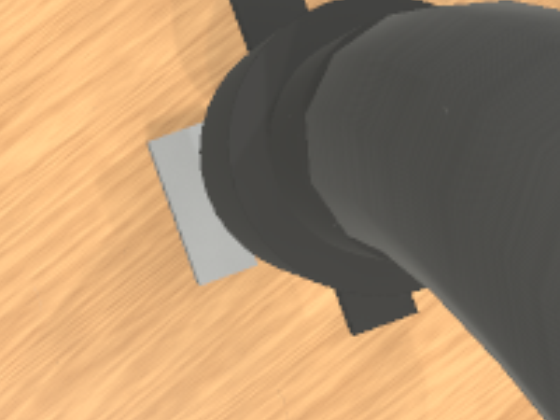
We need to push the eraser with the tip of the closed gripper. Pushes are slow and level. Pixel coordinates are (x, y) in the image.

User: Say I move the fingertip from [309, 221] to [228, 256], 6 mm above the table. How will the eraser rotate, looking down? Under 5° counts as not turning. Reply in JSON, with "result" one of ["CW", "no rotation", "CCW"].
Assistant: {"result": "CW"}
